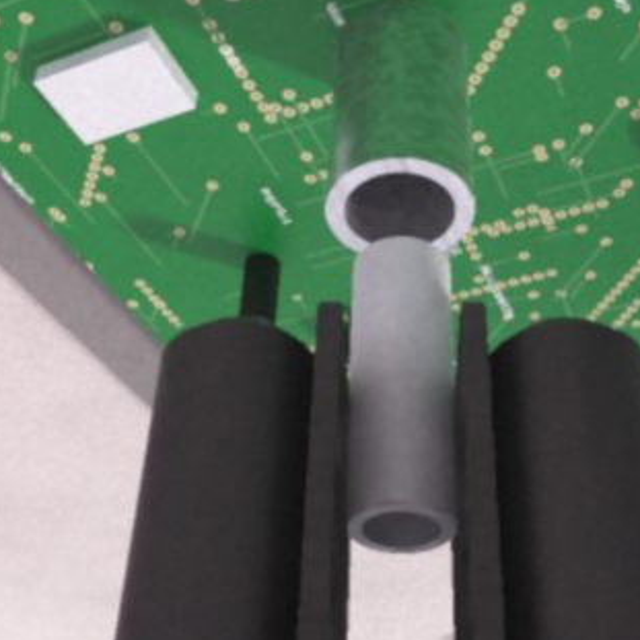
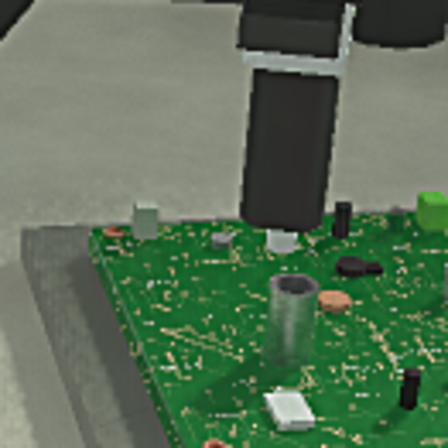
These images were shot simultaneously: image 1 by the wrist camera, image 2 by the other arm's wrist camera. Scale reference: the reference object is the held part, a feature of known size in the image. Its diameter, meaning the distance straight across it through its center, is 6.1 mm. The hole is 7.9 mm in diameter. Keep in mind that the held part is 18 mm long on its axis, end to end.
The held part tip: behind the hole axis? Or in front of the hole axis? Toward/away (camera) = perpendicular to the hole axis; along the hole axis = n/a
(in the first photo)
In front
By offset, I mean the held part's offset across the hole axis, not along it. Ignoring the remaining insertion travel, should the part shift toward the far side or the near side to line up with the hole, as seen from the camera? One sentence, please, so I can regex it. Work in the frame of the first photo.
It should shift toward the far side.
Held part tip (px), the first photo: (401, 269)
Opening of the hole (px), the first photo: (399, 212)
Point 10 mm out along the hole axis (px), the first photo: (399, 325)
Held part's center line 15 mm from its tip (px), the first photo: (401, 479)
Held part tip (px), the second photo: (280, 246)
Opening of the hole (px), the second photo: (294, 284)
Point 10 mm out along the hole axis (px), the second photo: (299, 241)
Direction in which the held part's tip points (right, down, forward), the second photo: [-0.03, 0.90, 0.44]
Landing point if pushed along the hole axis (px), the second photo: (276, 282)
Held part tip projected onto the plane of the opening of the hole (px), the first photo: (401, 175)
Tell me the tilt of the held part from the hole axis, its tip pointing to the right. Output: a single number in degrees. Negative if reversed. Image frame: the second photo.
0.0
